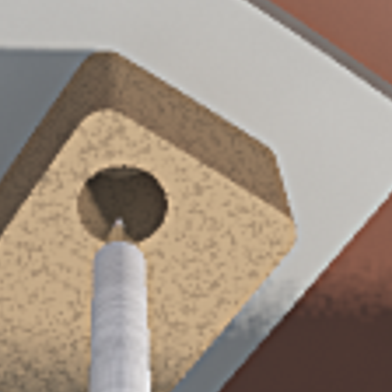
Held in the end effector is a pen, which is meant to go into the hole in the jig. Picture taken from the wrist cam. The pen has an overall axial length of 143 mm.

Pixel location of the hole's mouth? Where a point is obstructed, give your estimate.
[122, 206]

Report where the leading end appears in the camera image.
[118, 220]

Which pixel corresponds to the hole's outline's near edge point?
[121, 165]

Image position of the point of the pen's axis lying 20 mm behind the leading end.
[119, 287]

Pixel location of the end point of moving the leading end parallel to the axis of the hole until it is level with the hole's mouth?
[117, 177]

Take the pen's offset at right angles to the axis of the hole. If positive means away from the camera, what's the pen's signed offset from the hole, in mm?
-5.3 mm

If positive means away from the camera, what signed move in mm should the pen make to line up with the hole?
+5.3 mm
